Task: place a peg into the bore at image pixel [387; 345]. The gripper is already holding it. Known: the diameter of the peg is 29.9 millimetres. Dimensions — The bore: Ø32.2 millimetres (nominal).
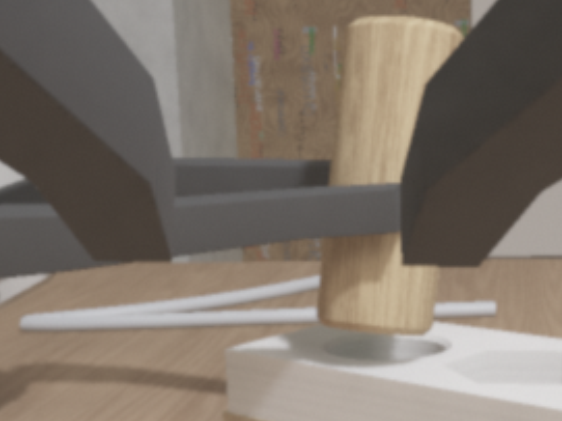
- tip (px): (373, 330)
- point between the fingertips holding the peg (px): (412, 192)
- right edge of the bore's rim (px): (446, 344)
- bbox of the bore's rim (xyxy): [327, 332, 446, 359]
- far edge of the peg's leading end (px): (372, 327)
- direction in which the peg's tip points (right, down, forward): [-0.10, 0.99, 0.12]
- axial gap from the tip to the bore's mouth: 8 mm
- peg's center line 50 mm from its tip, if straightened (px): (369, 129)
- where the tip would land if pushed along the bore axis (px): (373, 359)
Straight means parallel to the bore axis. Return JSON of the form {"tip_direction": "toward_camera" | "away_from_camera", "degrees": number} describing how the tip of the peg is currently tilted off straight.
{"tip_direction": "toward_camera", "degrees": 8.8}
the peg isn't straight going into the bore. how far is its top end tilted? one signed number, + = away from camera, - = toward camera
+8.8°
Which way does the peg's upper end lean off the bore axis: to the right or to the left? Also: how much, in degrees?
right, 7.2°
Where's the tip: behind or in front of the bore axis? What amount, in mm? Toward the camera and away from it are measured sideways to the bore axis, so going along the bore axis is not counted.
Hard to tell from this view: probably between 21 mm in front and 10 mm in front. I'd look again from closer, or from another side.
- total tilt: 11.3°
